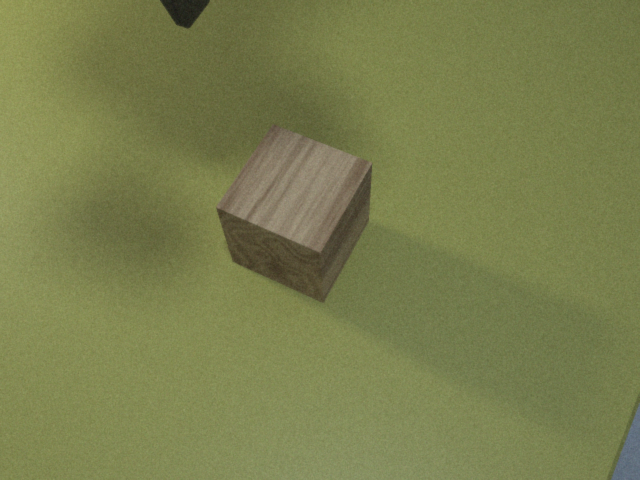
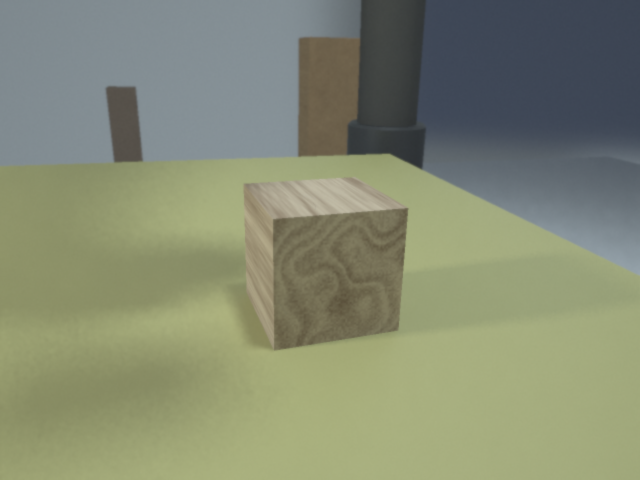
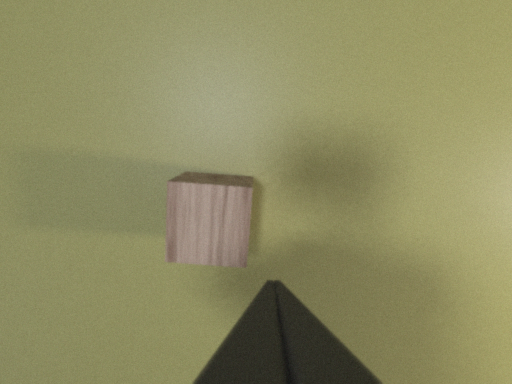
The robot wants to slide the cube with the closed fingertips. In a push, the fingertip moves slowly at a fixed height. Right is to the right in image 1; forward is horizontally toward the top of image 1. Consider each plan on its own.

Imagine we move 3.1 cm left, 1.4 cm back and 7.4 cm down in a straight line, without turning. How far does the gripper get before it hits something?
All the way

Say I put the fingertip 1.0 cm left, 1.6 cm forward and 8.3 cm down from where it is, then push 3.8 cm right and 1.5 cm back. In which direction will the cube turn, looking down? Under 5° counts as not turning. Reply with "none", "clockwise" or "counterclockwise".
clockwise

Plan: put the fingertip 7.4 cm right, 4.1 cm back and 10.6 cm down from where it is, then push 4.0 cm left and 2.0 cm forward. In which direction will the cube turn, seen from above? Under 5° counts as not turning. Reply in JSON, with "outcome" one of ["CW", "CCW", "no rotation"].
{"outcome": "no rotation"}

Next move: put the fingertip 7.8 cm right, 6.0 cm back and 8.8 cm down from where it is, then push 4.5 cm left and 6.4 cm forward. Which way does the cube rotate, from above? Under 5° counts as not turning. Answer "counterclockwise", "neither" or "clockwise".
counterclockwise

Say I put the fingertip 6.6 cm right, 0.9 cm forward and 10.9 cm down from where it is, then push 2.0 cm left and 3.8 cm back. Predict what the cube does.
It slides, and turns clockwise by about 45° (seen from above).

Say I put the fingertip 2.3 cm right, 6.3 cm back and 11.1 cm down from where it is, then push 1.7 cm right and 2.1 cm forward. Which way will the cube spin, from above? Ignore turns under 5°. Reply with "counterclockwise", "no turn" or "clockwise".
counterclockwise

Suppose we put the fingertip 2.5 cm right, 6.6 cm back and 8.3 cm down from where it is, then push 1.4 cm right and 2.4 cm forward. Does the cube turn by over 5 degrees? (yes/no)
yes

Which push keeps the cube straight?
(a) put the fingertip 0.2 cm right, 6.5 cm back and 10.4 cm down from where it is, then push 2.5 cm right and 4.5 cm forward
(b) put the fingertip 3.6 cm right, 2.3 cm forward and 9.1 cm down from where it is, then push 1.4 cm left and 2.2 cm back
(a)

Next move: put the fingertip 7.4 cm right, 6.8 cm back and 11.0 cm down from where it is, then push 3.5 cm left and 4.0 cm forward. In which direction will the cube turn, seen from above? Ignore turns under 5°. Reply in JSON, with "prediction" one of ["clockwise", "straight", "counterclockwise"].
{"prediction": "straight"}

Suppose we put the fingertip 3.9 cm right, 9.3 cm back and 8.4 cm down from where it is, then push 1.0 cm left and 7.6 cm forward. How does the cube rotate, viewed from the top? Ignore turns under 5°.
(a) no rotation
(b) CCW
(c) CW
b
